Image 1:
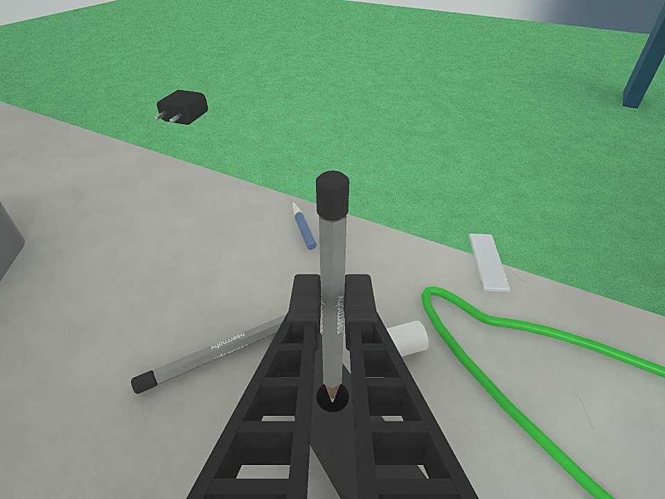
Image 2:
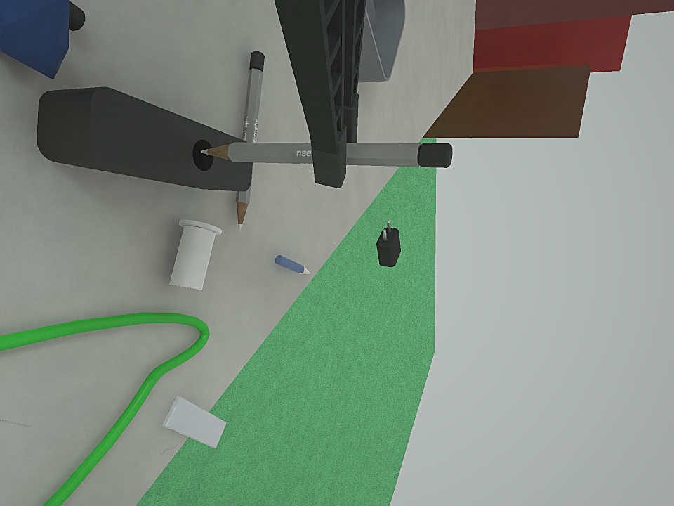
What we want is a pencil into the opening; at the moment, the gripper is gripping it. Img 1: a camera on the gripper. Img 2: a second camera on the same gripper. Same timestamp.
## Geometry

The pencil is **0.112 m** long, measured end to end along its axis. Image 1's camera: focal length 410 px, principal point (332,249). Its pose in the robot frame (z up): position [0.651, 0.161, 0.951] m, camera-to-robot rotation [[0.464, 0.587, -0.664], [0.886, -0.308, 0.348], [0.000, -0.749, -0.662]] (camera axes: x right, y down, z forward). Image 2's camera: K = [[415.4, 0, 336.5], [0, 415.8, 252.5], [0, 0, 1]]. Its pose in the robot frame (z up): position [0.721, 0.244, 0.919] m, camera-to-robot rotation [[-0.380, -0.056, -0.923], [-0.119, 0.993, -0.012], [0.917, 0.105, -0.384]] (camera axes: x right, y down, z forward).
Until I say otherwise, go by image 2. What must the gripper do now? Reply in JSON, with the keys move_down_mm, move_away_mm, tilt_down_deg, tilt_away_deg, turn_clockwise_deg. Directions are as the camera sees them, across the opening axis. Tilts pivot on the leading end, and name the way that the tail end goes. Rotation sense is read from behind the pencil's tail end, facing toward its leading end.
{"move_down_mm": 1.6, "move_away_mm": 1.6, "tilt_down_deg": 0, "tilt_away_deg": 0, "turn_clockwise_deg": 0}
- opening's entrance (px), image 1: (332,396)
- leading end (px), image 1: (332,401)
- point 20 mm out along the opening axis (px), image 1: (332,371)
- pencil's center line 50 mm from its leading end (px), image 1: (332,329)
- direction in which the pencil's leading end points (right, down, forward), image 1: [0.00, 0.75, 0.66]
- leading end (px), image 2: (201,151)
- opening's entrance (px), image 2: (203,155)
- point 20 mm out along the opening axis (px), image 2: (239,156)
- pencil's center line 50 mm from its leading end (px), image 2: (296,153)
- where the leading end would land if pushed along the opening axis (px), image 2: (201,151)
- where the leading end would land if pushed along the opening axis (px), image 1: (332,401)
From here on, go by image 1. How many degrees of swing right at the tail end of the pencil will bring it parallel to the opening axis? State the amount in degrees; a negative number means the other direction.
0
